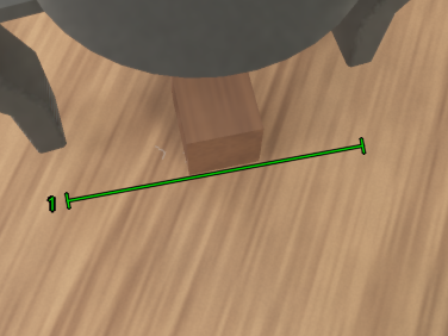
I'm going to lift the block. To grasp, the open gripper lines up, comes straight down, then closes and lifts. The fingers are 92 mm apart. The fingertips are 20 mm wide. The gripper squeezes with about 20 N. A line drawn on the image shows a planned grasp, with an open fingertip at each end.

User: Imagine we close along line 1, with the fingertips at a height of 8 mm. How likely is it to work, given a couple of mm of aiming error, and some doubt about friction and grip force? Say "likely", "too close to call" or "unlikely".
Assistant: likely
